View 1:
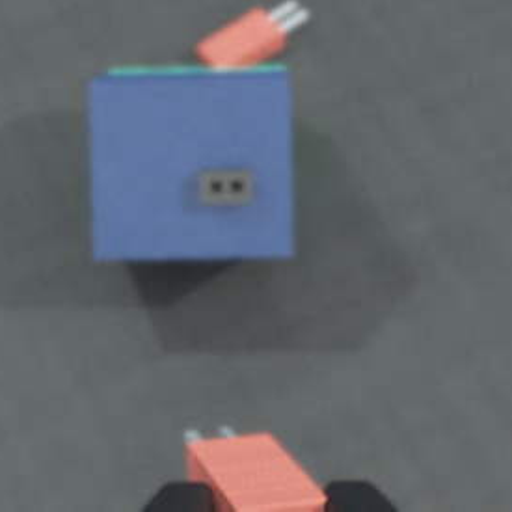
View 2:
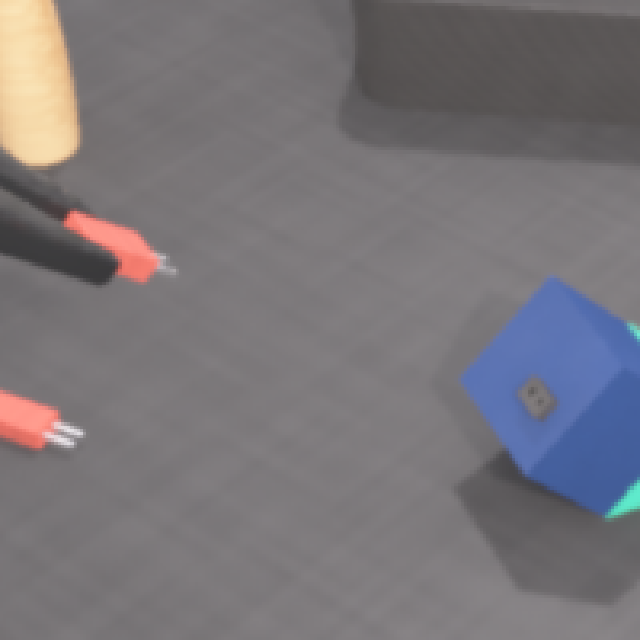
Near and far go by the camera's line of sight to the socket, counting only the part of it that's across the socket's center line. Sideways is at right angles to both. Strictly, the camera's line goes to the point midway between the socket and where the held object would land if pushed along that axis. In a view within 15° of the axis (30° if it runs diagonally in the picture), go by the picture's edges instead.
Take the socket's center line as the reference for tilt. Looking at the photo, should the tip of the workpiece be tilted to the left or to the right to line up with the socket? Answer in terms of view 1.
To the right.

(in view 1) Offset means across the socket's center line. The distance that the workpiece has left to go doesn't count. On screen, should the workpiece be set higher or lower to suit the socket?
higher

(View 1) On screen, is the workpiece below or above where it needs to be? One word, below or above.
below

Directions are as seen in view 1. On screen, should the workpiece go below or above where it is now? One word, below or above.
above
